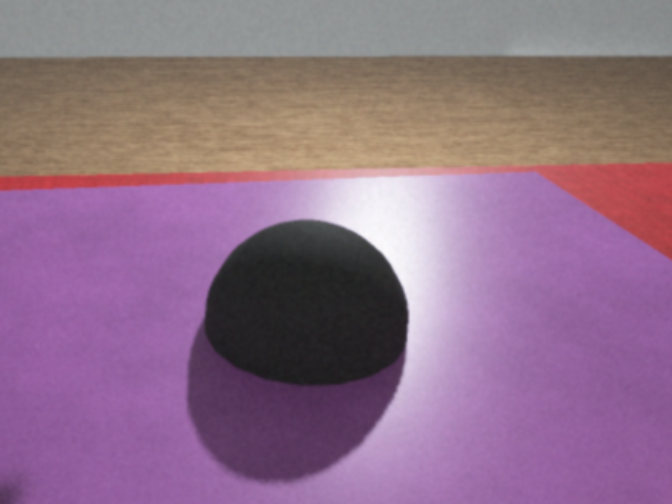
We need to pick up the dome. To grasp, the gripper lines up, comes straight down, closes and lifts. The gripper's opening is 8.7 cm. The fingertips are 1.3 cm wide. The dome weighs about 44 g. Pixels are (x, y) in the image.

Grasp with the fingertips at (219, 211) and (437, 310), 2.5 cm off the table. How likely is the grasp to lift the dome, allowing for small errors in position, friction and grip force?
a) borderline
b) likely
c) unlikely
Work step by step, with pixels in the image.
Way in: clear.
The fingers overlap it by 0.8 cm from their tips.
They meet a corner or a slope.
That's too steep for friction to hold.
Answer: c
